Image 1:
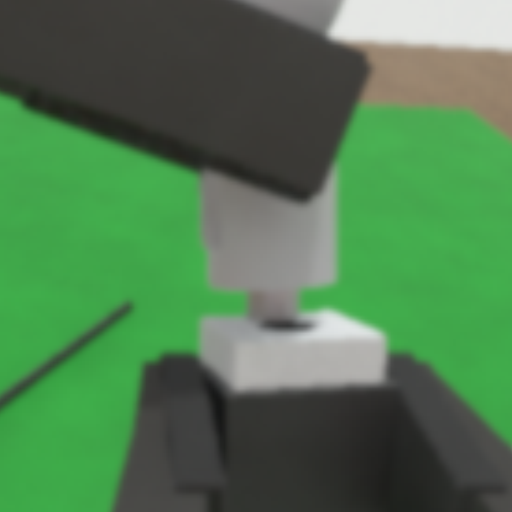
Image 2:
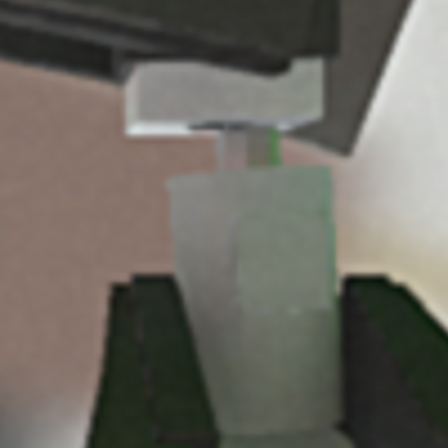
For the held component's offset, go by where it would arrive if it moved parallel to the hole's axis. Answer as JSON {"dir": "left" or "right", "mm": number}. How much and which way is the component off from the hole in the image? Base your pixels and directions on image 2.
{"dir": "right", "mm": 3}
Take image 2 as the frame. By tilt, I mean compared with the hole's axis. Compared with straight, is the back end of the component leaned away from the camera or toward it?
Toward the camera
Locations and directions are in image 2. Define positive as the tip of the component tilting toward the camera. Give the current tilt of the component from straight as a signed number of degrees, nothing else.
-1.7
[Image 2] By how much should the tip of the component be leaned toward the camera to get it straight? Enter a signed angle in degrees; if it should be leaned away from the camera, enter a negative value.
1.7°
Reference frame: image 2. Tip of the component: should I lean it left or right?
Right.
